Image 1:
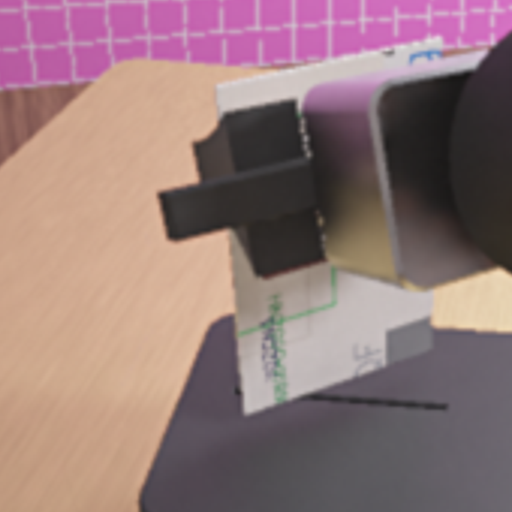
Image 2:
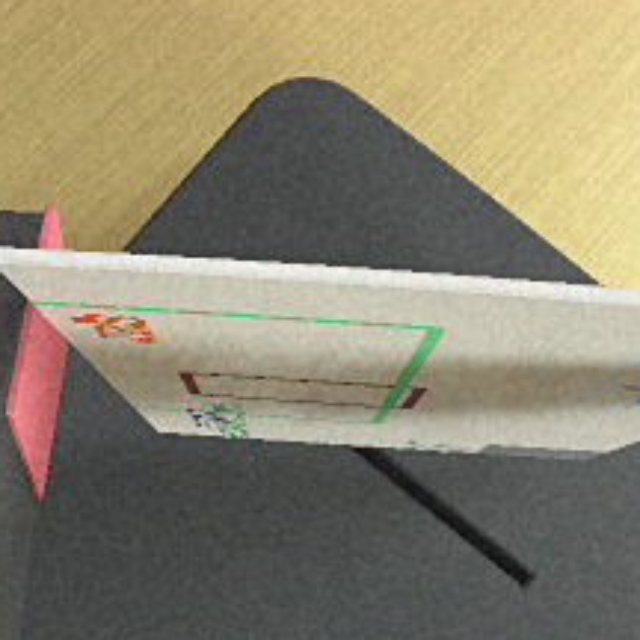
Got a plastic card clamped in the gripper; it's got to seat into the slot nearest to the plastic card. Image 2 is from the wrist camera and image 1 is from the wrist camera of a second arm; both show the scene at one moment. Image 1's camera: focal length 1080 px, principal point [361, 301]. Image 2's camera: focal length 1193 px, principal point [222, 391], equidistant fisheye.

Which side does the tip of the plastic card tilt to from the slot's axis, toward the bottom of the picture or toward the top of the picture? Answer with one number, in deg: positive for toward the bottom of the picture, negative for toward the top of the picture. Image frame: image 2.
-1

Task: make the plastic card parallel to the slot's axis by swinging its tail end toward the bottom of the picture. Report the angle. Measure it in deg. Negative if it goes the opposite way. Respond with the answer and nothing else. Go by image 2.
-1

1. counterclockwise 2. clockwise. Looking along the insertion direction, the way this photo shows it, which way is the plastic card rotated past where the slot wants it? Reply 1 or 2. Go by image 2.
1

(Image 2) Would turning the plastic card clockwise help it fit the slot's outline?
Yes.

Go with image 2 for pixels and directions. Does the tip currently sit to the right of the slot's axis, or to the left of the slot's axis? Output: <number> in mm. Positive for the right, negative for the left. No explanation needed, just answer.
0

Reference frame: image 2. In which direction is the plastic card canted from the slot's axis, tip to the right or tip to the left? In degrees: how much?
3 deg right

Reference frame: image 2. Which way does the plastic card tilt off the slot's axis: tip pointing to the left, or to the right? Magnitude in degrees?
3 deg right
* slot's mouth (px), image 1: [339, 398]
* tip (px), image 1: [341, 380]
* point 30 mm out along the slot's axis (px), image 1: [341, 300]
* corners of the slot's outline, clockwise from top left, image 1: [237, 388], [444, 404], [443, 409], [236, 392]
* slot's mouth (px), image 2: [365, 449]
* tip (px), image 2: [373, 443]
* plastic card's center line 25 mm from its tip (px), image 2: [391, 419]
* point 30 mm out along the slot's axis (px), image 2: [397, 417]
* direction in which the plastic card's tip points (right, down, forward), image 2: [0.05, 0.14, 0.99]
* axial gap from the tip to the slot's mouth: 6 mm
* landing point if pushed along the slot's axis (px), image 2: [368, 448]
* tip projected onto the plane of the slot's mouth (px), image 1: [340, 397]
